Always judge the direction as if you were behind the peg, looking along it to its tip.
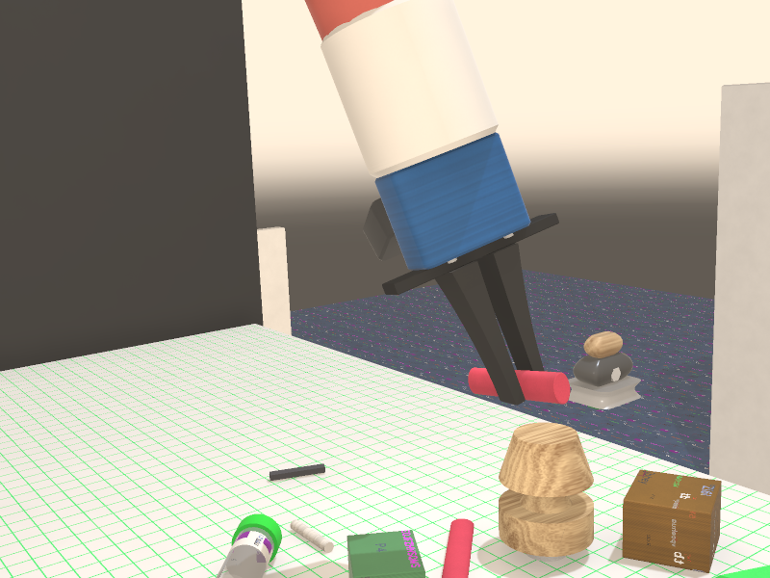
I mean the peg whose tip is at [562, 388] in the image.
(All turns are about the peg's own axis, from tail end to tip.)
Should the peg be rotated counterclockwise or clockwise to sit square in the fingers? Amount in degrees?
clockwise, 16 degrees
